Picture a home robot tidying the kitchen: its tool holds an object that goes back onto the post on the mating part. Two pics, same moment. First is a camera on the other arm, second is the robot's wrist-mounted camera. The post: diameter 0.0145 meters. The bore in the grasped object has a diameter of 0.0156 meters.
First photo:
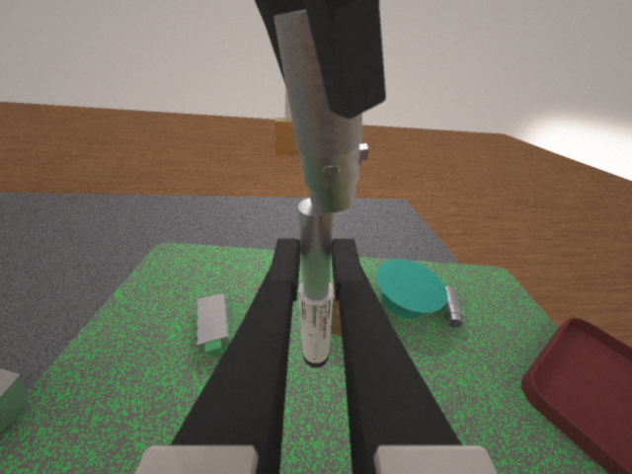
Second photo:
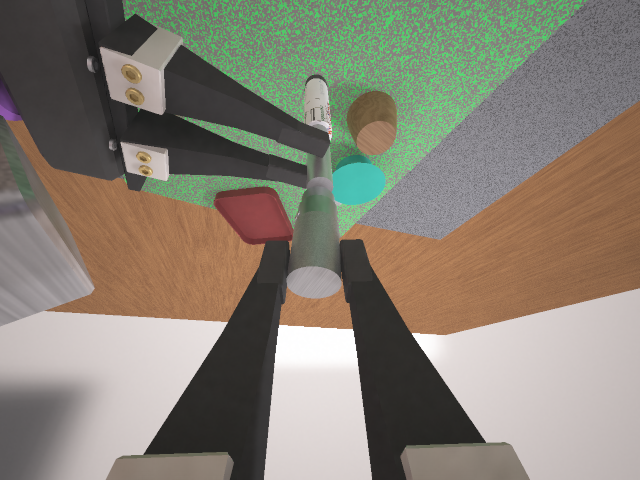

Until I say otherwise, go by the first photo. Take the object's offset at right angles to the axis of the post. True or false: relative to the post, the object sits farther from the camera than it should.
True

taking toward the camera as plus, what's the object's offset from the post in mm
-2.3 mm

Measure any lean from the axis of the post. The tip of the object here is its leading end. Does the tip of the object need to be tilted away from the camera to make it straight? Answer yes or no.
no

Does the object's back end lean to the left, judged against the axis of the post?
yes

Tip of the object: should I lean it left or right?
Left.
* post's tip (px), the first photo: [315, 206]
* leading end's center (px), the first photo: [333, 198]
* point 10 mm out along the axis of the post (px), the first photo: [315, 183]
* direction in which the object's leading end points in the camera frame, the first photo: [0.11, 0.70, 0.70]
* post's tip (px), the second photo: [320, 187]
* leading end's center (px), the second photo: [318, 200]
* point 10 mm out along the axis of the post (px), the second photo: [320, 200]
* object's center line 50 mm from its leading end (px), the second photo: [314, 271]
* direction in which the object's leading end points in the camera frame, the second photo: [0.03, -0.71, 0.71]
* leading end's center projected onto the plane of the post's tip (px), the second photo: [318, 197]
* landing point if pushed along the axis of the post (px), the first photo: [332, 203]

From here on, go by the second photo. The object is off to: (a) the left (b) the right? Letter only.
a

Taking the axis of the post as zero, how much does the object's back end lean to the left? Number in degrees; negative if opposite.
3

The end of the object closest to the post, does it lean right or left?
It leans right.
